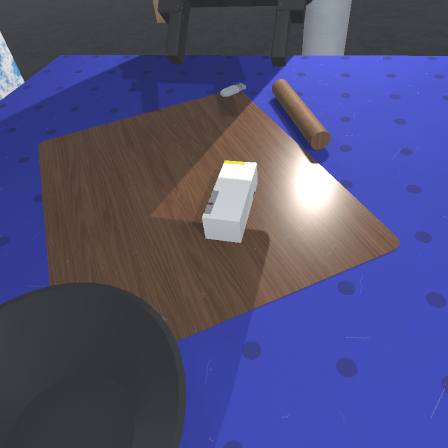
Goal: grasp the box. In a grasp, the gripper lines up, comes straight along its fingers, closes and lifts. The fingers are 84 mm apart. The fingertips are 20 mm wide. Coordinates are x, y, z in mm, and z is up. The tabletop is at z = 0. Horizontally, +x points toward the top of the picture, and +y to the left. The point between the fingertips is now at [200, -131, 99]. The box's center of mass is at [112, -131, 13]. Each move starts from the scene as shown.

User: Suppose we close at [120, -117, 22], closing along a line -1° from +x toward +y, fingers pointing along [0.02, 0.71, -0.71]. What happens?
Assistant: A finger hits the box on the way in.

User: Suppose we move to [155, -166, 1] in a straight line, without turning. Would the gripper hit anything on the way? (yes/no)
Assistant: yes

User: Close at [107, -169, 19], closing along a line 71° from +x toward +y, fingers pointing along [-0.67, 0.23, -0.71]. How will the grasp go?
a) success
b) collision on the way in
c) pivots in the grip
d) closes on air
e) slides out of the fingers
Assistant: b

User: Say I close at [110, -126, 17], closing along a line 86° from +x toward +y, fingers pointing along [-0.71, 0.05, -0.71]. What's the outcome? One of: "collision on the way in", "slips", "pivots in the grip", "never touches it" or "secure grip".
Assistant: secure grip

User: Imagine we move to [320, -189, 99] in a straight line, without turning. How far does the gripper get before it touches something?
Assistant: All the way

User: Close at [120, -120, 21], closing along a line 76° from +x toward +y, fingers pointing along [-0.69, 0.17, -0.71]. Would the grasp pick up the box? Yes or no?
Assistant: Yes

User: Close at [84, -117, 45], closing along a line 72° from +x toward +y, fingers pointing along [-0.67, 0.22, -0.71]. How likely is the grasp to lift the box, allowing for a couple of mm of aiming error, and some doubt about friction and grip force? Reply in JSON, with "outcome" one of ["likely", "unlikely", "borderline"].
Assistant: {"outcome": "unlikely"}

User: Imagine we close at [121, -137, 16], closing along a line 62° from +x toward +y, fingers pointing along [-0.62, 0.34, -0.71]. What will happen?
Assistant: It's held firmly, and lifts cleanly.

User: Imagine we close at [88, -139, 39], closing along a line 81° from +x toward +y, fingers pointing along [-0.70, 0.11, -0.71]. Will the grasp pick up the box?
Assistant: No

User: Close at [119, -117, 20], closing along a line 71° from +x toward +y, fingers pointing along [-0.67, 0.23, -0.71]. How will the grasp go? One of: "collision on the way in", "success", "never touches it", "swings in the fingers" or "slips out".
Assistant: success

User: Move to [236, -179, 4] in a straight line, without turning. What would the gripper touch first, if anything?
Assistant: The rod

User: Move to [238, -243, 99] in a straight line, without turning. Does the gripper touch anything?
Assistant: No.

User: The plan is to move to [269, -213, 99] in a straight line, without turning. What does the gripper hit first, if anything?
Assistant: Nothing
